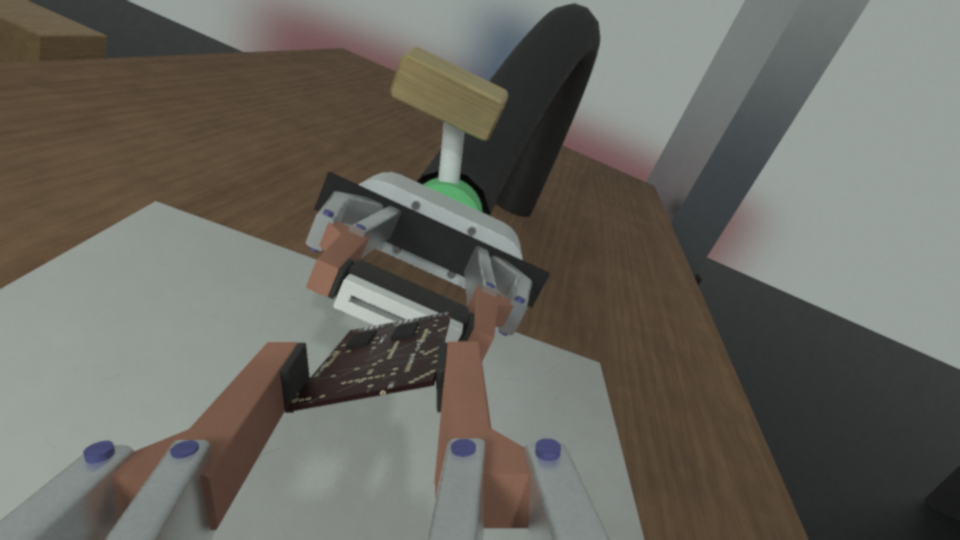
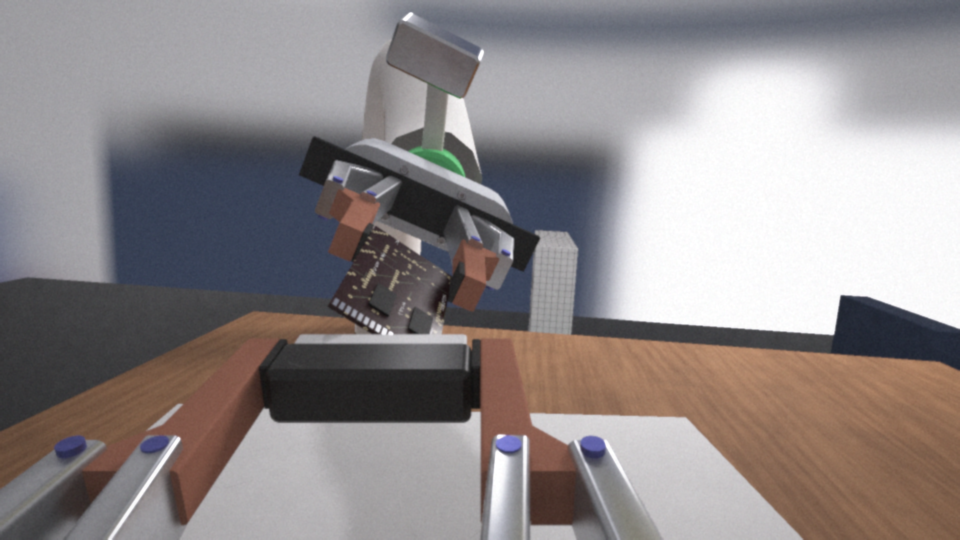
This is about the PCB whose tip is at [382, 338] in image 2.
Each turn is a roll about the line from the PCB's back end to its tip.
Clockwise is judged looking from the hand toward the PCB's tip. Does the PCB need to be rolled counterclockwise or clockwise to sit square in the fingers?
Clockwise
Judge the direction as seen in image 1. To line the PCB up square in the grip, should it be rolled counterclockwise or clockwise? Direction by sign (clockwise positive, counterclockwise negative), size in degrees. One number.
11
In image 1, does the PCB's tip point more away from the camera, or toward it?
Away
